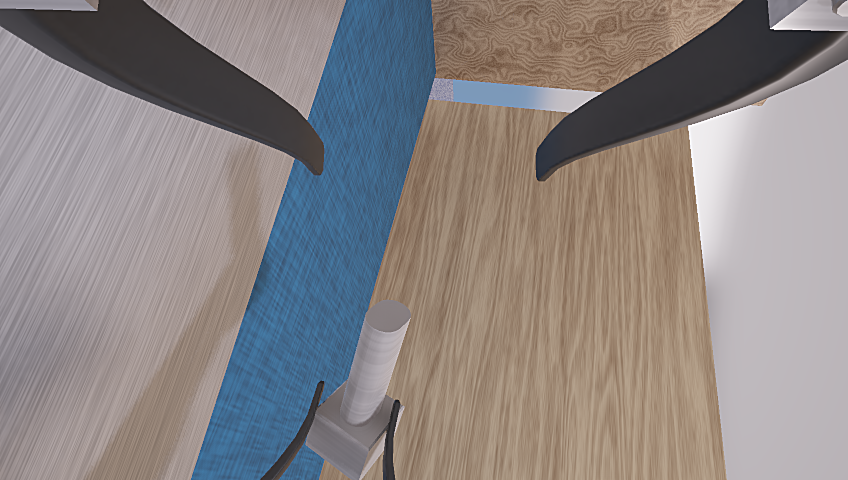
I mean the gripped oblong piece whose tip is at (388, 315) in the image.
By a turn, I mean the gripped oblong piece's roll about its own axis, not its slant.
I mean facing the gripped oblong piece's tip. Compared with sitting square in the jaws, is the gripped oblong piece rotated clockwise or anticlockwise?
clockwise
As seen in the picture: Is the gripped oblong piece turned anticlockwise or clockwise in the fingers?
clockwise
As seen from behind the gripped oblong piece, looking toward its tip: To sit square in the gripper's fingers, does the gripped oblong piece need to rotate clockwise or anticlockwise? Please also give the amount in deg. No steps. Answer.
24 deg clockwise
